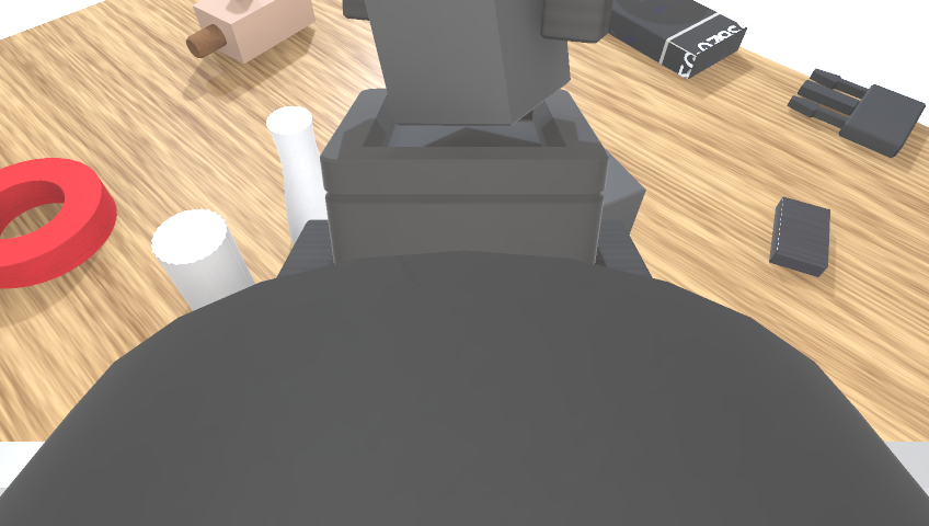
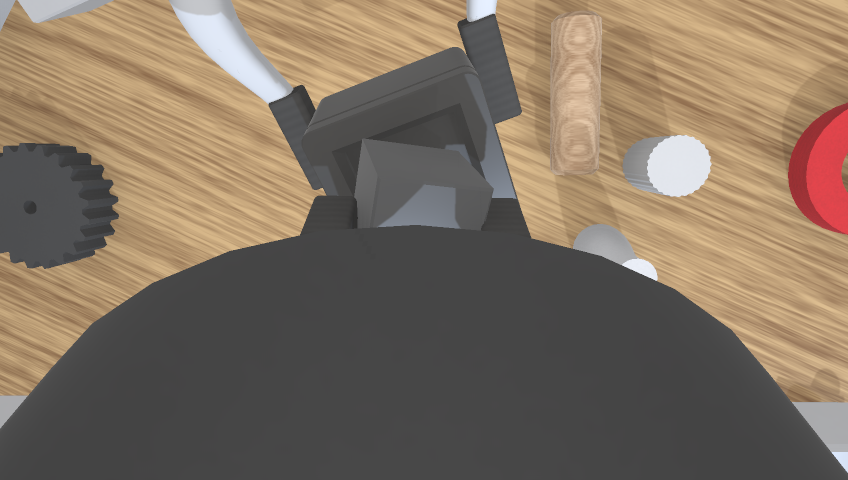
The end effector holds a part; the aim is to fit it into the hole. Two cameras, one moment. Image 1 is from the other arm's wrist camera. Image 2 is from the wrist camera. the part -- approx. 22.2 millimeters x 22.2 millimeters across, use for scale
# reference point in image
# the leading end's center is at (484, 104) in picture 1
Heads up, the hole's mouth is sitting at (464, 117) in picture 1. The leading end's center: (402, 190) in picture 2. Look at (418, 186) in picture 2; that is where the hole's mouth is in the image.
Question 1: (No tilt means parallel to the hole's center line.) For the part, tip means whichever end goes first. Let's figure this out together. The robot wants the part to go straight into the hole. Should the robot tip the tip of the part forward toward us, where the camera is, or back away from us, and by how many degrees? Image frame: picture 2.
Forward toward us, 3 degrees.
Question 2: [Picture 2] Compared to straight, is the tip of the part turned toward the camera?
No
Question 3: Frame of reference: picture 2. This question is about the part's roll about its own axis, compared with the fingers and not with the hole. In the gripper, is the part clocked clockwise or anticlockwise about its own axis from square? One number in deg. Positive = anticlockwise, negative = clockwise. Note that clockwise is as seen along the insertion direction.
-10
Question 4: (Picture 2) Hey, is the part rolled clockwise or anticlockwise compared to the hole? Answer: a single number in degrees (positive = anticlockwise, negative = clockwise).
-32
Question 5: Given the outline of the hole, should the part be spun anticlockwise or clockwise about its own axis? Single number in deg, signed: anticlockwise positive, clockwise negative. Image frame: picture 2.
32
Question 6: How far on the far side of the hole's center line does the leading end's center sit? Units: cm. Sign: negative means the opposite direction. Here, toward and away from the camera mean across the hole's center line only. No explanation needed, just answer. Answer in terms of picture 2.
-0.1
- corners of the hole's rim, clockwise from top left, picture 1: (395, 97), (533, 97), (551, 142), (377, 142)
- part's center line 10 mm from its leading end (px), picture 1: (474, 43)
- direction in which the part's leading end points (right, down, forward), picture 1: [0.18, 0.85, 0.50]
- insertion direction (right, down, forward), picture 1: [0.00, 0.86, 0.51]
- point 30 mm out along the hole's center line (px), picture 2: (424, 251)
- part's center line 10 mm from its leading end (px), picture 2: (410, 206)
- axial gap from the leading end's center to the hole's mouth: 0.3 cm
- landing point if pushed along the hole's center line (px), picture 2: (402, 185)
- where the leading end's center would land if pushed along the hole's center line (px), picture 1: (484, 120)
